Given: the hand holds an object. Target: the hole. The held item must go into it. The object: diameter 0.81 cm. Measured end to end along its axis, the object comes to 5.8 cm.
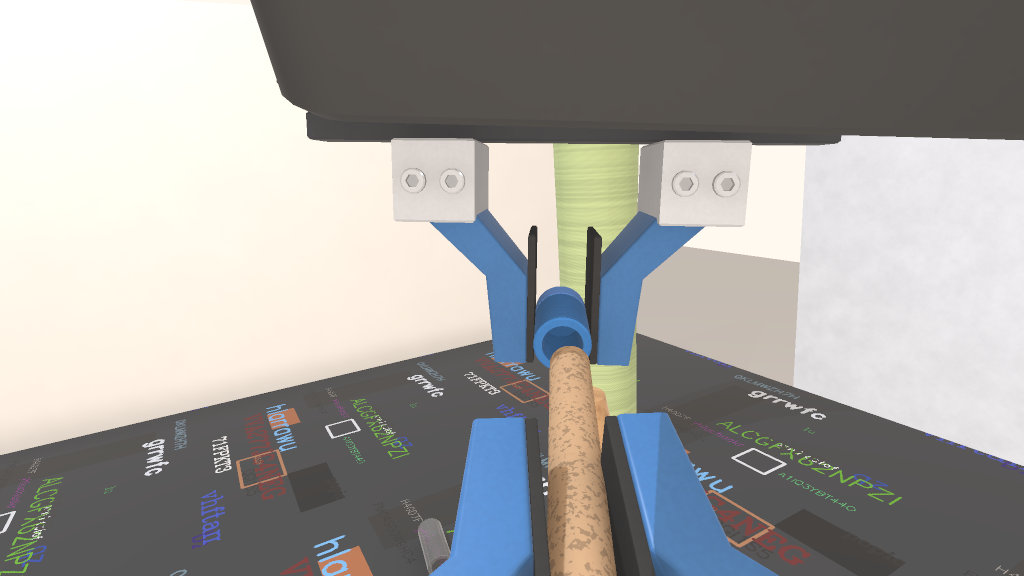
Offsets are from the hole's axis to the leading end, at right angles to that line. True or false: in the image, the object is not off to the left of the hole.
True
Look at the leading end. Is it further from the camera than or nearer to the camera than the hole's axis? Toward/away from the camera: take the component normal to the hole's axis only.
further
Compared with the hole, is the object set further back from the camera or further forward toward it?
Further back
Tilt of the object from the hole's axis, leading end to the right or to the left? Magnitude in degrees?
1° right
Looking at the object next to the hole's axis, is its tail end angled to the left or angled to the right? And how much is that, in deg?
1° left
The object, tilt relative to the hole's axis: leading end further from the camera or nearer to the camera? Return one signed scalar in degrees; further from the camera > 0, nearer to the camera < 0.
-3
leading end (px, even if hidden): (569, 362)
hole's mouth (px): (562, 345)
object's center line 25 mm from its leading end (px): (573, 434)
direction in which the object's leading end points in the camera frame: [0.07, -0.34, 0.94]
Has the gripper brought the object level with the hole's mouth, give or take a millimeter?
no
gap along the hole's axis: 5.8 mm
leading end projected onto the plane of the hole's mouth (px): (568, 351)
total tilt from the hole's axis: 3°
